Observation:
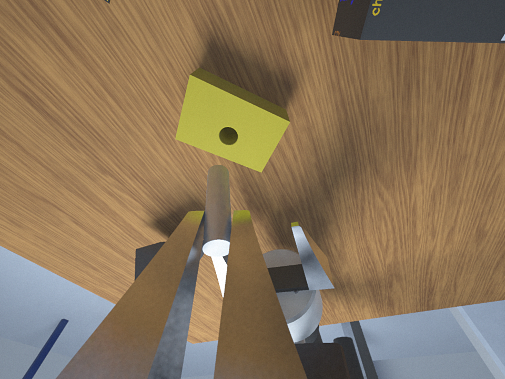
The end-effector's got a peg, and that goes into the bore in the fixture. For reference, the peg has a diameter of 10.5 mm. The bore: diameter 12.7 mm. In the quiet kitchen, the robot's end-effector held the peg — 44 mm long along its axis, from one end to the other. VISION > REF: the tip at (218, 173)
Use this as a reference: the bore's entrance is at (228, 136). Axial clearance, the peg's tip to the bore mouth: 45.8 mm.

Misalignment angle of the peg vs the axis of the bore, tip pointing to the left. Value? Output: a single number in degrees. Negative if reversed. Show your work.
Tip at (218, 173)
30 mm back along its center line: (218, 218)
If it were straight, that would be at (207, 216)
The difference has a component of 11.4 px to the right
At about 2.57 px/mm, that's 11.4 / 2.57 = 4.4 mm
Its tail end leans asin(4.4 / 30) = 8° that way, so its tip points to the left
So: +8
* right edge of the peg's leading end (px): (228, 175)
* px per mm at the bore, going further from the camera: 1.4
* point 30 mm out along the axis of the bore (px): (222, 158)
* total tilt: 8°
